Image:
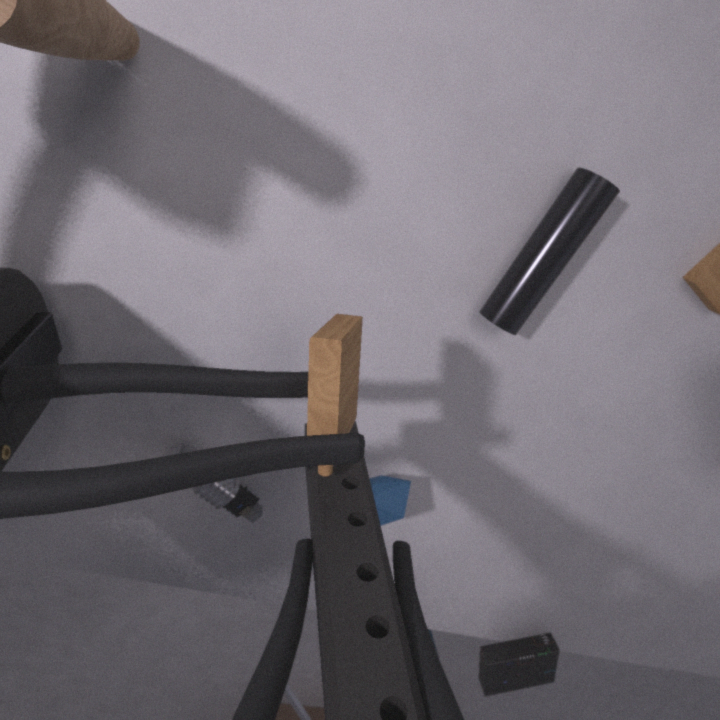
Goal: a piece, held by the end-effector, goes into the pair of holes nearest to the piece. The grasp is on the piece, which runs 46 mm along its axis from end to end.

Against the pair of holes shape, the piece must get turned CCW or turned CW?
CCW
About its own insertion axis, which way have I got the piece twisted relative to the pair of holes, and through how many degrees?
Clockwise, through 21 degrees.
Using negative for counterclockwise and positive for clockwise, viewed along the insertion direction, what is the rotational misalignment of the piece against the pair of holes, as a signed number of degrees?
+21°
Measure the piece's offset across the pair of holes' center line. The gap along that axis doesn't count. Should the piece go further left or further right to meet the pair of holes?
right
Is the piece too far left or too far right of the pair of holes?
left
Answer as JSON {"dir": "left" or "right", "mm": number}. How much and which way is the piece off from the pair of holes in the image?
{"dir": "left", "mm": 4.9}
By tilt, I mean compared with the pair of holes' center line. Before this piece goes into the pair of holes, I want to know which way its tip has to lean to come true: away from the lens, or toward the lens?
Away from the lens
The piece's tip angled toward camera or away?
toward
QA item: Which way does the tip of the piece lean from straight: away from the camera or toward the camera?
The tip leans 10° toward the camera.
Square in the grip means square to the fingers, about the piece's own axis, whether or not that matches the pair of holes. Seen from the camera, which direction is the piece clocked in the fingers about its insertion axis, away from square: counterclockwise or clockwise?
clockwise
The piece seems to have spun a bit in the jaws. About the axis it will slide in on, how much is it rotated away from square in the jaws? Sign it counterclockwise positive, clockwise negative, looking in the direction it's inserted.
-21°
